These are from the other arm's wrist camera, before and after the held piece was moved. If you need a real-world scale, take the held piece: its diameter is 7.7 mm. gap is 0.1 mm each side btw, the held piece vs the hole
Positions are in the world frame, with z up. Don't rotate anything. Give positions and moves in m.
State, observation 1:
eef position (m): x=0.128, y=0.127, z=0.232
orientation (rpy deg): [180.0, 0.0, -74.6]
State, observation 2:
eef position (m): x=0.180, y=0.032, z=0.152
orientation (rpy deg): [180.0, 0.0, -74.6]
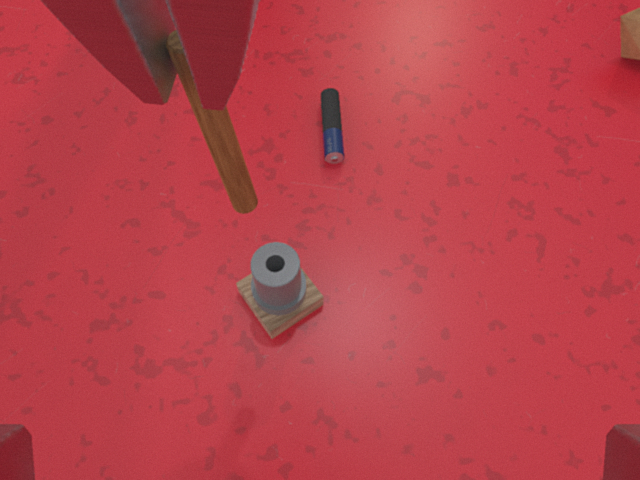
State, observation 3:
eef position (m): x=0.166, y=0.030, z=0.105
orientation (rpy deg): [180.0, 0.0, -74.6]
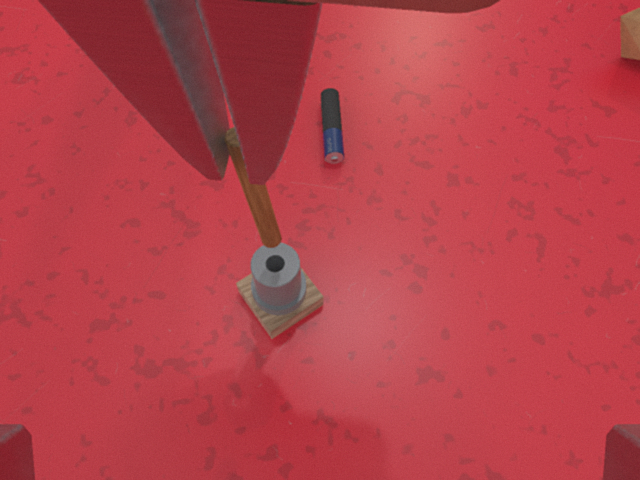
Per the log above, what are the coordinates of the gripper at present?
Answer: x=0.166, y=0.030, z=0.105

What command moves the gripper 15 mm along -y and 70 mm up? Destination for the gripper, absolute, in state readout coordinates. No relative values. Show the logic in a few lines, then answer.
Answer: Now at x=0.166, y=0.030, z=0.105
Move by x=0.000, y=-0.015, z=0.070
x: 0.166 + 0.000 = 0.166
y: 0.030 - 0.015 = 0.015
z: 0.105 + 0.070 = 0.175
So: x=0.166, y=0.015, z=0.175

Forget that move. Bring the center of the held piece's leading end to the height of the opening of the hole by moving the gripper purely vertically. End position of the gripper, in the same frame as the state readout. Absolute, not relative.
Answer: x=0.166, y=0.030, z=0.087

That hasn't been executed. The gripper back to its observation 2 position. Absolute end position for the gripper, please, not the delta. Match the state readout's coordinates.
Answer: x=0.180, y=0.032, z=0.152
